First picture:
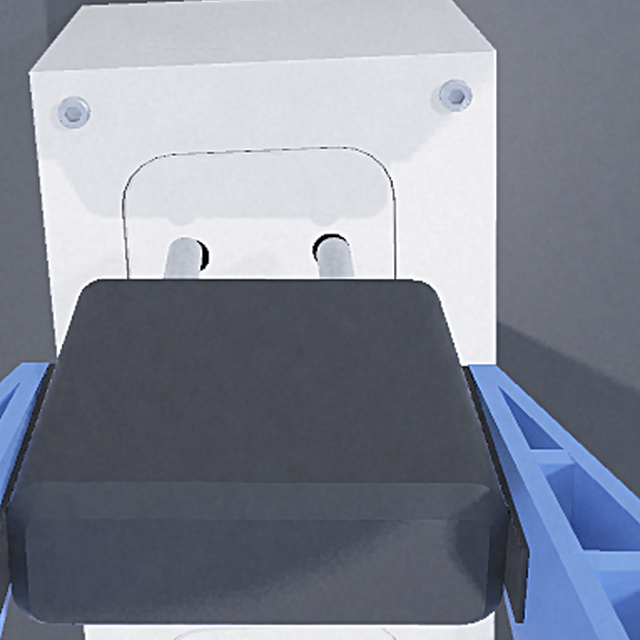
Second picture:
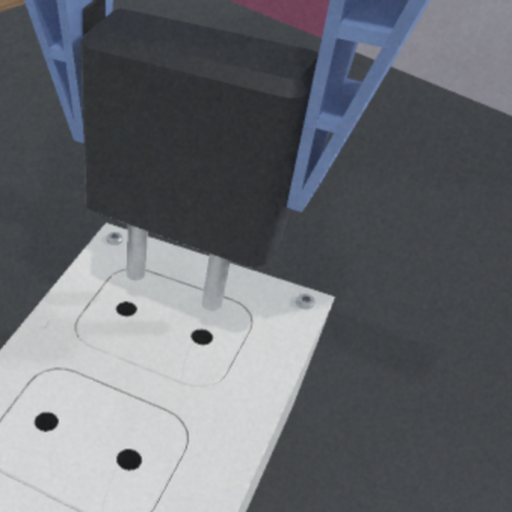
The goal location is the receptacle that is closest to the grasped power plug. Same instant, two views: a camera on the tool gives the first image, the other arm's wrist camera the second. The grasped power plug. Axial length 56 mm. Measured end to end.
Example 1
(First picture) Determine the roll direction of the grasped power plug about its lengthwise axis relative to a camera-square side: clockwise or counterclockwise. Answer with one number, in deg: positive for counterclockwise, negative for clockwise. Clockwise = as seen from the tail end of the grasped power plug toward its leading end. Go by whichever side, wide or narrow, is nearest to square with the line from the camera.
0
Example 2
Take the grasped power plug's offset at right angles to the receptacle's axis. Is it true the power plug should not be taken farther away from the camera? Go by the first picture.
No
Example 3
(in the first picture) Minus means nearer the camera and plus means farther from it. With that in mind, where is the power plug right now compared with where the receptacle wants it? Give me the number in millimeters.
-3.6 mm
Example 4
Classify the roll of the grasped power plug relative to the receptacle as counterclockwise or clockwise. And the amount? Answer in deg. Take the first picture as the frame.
clockwise, 3 degrees
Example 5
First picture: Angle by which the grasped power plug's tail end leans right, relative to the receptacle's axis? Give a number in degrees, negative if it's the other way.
0
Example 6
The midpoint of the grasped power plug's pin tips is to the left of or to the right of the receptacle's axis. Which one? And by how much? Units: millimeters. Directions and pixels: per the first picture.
left, 0.2 mm
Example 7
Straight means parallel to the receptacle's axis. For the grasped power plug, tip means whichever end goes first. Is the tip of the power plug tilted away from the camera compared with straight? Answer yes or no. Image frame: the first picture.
no
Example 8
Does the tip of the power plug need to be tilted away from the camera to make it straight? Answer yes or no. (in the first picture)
yes
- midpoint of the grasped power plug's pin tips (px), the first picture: (259, 251)
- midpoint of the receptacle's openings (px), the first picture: (261, 253)
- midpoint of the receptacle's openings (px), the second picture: (163, 322)
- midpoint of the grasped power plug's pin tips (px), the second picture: (172, 290)
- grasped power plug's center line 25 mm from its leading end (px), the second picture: (182, 200)
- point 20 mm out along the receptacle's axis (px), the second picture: (171, 256)
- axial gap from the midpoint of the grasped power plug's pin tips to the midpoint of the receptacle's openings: 7.3 mm
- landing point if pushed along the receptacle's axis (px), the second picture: (169, 312)
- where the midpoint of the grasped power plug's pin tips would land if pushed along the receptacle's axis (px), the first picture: (259, 228)
